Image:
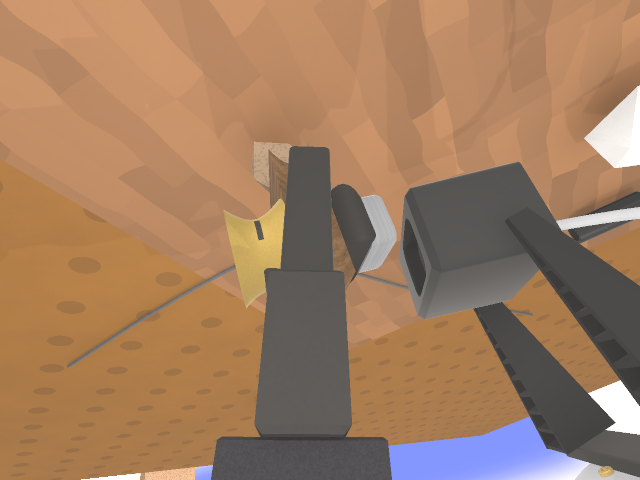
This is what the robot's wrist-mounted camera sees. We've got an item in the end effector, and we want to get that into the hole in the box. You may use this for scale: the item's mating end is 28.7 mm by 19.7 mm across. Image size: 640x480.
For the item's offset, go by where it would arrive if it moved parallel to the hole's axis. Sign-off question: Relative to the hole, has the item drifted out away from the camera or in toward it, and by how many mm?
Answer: In toward the camera, 12 mm
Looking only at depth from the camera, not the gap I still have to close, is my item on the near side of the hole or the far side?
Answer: It's on the near side.
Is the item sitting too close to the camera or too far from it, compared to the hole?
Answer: Too close
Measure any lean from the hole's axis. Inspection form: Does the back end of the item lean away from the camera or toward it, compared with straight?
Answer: The back end leans 15.5° toward the camera.
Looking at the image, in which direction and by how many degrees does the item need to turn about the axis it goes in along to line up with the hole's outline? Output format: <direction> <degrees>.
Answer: counterclockwise 3.7
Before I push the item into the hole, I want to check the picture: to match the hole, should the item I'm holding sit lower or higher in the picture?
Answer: lower
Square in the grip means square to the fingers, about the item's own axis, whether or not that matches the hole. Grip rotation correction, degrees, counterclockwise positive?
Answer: +10.2°
